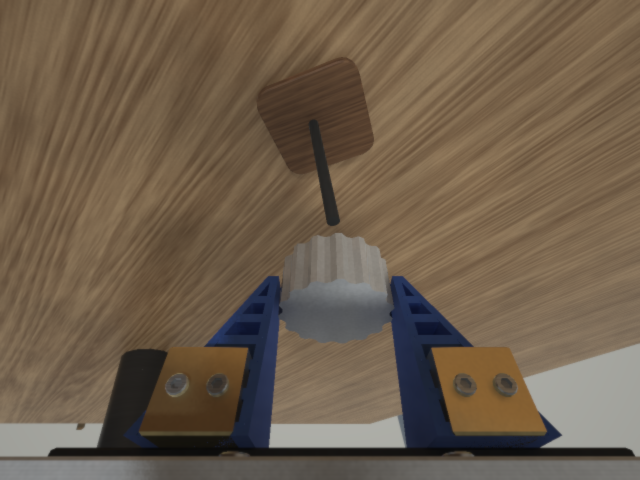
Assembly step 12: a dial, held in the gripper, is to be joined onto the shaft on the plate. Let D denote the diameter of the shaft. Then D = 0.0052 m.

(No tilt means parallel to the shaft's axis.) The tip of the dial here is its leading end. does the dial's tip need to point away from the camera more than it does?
no
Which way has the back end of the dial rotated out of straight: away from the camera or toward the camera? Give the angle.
Toward the camera, 8.4°
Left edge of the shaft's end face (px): (326, 222)
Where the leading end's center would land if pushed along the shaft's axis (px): (325, 222)
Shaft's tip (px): (333, 221)
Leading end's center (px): (334, 270)
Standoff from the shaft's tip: 22.0 mm
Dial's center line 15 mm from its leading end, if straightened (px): (342, 311)
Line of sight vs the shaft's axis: 48.9 degrees
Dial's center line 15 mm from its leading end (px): (335, 308)
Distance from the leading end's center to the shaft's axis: 3.0 mm
